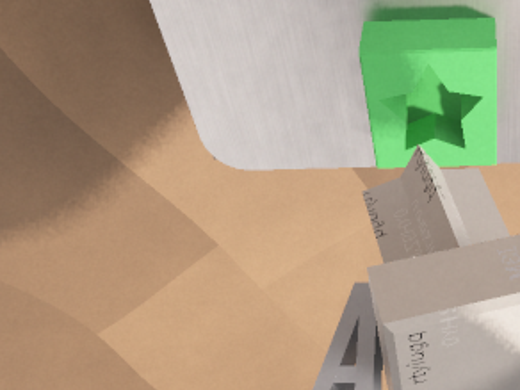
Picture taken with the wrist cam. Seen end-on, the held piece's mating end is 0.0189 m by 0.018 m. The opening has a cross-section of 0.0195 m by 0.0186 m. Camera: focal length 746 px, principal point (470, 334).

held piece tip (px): (422, 194)
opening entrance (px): (432, 113)
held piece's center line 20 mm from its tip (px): (456, 283)
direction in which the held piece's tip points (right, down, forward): [-0.28, -0.75, 0.60]
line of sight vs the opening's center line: 34 deg
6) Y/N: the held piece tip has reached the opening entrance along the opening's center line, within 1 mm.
no
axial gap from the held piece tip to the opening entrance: 28.2 mm
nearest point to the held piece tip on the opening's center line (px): (427, 213)
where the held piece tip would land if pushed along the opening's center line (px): (427, 95)
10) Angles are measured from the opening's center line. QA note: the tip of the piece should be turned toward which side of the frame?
Right
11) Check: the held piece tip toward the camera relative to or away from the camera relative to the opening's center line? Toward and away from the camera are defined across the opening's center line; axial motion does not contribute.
toward
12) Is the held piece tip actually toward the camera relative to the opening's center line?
yes
